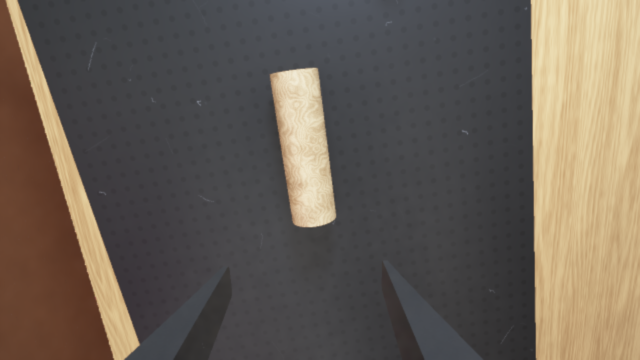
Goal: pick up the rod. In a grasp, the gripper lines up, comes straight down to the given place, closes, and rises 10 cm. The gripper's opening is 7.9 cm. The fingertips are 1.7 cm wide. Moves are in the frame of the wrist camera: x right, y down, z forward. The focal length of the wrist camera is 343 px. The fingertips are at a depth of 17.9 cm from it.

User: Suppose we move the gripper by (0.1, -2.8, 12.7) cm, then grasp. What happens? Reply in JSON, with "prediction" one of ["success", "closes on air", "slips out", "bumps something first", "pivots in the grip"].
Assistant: {"prediction": "slips out"}

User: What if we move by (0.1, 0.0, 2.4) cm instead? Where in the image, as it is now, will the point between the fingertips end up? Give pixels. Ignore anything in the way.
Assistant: (308, 265)

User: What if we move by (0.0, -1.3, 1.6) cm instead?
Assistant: (307, 246)
